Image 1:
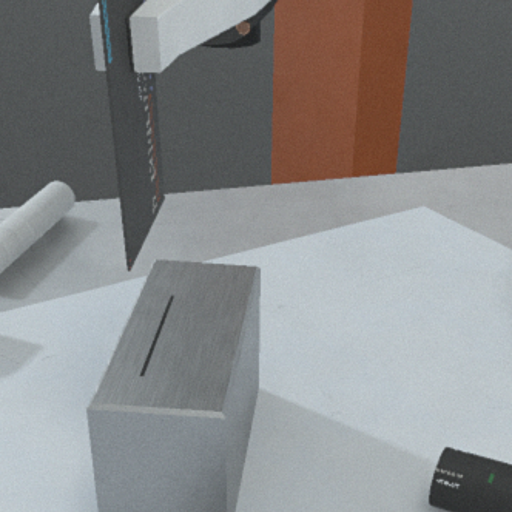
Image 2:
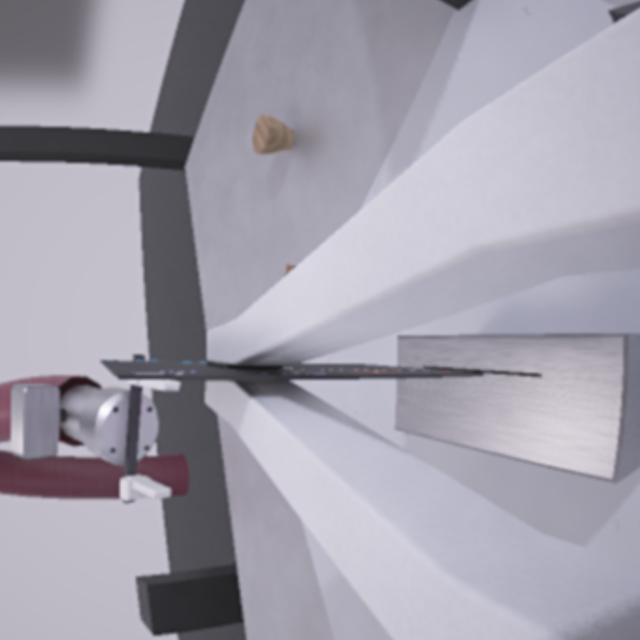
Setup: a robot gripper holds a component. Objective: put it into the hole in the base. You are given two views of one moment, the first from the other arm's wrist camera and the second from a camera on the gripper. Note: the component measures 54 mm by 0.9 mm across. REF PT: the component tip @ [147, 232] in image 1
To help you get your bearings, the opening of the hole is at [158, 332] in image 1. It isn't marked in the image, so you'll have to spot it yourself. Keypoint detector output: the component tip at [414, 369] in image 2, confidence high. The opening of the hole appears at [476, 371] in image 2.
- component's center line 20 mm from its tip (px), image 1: [141, 167]
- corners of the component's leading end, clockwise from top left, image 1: [161, 201], [164, 201], [131, 269], [128, 269]
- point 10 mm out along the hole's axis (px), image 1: [156, 304]
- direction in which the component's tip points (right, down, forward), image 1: [-0.02, 0.80, 0.60]
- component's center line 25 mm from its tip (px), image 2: [345, 369]
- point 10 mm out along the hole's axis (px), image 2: [458, 372]
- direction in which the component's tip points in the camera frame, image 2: [0.96, 0.03, 0.28]
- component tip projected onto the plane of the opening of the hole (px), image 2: [481, 365]
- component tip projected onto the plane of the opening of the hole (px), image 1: [153, 329]

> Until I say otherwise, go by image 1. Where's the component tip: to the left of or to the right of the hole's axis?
left

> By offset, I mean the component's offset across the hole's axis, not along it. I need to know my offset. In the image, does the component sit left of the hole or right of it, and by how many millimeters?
Left of it, 1.4 mm

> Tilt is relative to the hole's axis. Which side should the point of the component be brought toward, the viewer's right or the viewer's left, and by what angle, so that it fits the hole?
The viewer's left, 2°

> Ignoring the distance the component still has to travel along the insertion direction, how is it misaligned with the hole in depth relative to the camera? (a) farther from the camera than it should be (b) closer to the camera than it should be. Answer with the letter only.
a
